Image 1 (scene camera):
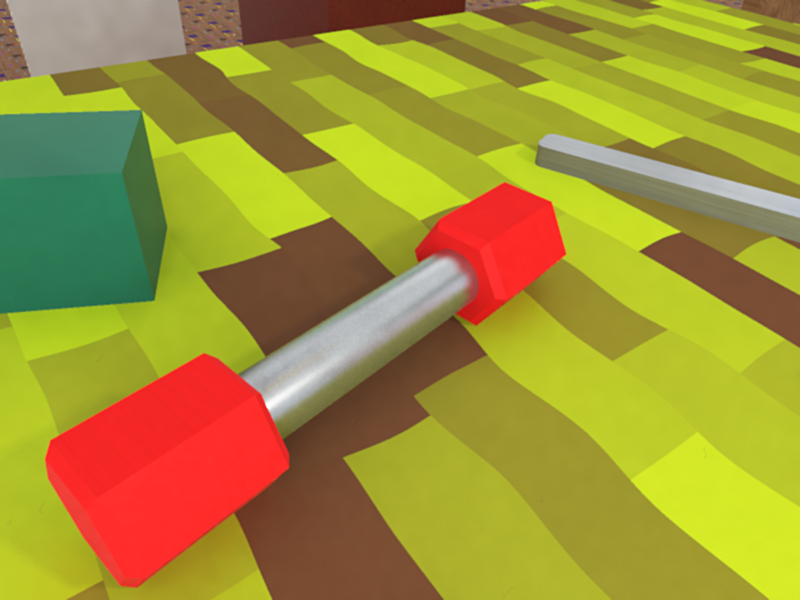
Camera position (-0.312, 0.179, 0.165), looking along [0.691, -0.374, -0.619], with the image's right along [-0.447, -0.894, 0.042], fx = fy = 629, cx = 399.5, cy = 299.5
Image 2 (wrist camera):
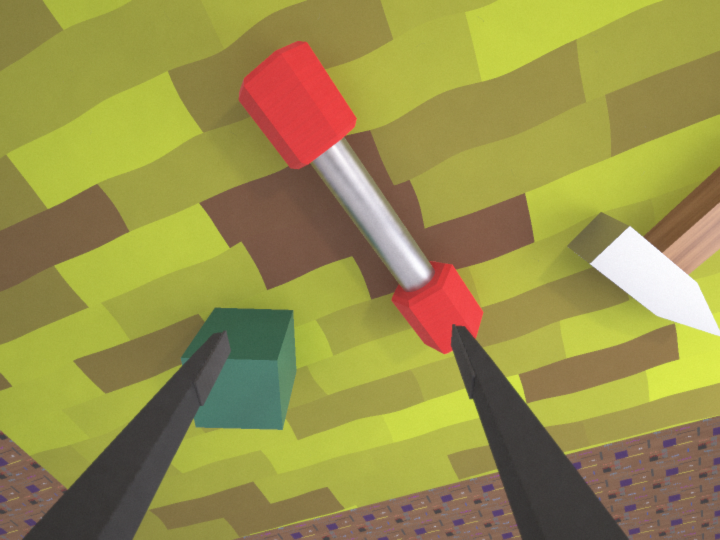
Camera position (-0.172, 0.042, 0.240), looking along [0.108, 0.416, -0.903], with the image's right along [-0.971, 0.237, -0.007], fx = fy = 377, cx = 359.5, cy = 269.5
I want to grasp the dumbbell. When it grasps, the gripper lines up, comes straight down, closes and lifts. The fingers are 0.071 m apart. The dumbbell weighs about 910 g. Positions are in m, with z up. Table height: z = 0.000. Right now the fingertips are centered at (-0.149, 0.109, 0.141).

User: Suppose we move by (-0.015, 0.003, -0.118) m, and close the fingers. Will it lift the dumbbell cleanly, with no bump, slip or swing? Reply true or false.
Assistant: false

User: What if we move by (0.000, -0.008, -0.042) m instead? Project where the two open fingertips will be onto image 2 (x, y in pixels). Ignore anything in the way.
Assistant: (253, 264) and (426, 258)

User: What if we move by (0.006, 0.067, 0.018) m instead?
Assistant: (269, 526) and (472, 522)

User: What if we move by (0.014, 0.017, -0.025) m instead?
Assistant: (232, 343) and (409, 338)

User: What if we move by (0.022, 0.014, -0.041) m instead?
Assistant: (224, 320) and (385, 315)
